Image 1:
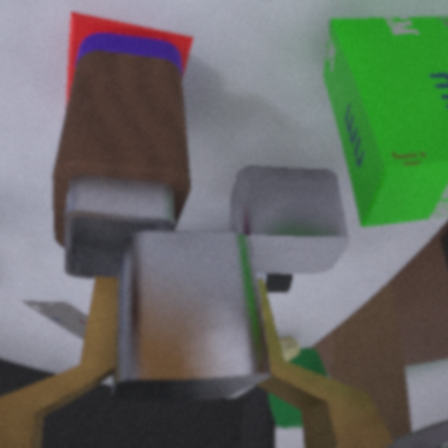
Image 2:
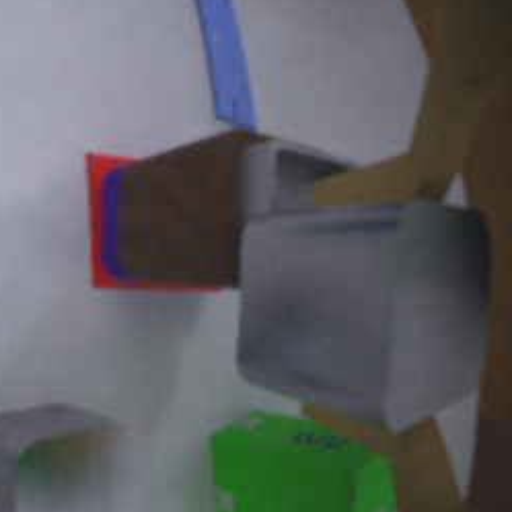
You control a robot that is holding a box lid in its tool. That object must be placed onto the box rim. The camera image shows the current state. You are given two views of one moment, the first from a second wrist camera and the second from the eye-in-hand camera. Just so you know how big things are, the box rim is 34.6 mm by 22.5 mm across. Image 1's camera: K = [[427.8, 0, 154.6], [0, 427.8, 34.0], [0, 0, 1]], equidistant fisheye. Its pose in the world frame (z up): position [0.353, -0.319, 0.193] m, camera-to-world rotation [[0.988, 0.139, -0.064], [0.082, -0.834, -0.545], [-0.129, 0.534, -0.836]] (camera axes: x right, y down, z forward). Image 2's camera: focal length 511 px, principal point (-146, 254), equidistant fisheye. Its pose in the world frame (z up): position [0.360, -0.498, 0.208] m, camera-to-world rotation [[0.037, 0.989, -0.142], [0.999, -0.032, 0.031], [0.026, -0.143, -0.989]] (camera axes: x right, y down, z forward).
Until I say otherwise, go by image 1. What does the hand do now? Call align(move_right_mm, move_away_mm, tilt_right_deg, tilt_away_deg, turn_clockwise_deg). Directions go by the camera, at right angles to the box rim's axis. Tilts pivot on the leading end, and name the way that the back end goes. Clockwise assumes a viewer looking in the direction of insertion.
align(-14.9, -7.4, 0, -1, 3)
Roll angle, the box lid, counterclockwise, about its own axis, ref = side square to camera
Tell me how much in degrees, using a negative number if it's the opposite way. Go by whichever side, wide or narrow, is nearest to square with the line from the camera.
-10
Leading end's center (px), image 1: (177, 269)
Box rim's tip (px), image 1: (113, 252)
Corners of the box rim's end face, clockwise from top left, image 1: (64, 208), (177, 219), (151, 284), (64, 276)
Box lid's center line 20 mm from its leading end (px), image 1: (180, 347)
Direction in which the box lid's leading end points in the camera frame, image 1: [-0.01, -0.57, 0.82]
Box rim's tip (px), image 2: (324, 211)
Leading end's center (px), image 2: (311, 296)
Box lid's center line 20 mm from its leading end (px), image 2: (397, 304)
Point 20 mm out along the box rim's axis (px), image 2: (408, 202)
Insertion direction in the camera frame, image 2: [-0.02, 0.01, 1.00]
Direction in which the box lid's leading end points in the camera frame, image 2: [0.00, 0.00, 1.00]
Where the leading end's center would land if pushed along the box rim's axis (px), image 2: (307, 296)
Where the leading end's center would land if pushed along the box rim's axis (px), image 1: (177, 266)
